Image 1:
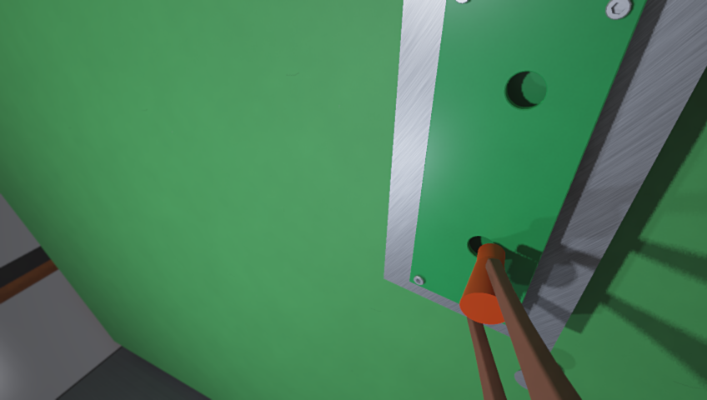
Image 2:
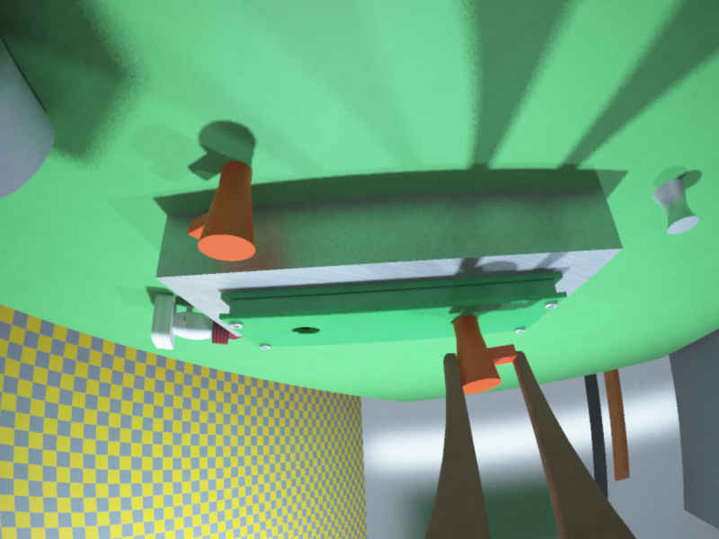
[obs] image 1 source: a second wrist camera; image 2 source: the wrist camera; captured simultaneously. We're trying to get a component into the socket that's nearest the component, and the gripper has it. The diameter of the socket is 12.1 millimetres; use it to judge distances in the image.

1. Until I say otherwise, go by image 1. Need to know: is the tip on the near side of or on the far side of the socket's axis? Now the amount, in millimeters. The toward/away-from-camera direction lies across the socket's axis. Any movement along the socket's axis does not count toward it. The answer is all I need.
2 mm to the near side
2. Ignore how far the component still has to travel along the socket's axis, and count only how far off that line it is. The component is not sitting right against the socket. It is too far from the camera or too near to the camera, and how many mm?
Too near to the camera, by 2 mm.
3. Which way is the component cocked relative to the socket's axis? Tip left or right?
Left
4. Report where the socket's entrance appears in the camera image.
(481, 248)
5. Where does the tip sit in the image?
(491, 252)
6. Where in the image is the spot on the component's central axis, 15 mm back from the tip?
(488, 279)
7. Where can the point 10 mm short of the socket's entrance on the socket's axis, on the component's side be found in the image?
(474, 262)
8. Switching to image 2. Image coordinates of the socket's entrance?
(464, 321)
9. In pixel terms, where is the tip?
(464, 321)
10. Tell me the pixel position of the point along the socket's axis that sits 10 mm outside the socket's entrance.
(467, 343)
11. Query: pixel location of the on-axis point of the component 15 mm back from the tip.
(472, 353)
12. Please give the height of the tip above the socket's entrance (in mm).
1
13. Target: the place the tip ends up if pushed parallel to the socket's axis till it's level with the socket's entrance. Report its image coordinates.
(464, 318)
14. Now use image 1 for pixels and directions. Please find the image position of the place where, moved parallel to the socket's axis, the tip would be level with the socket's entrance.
(492, 250)
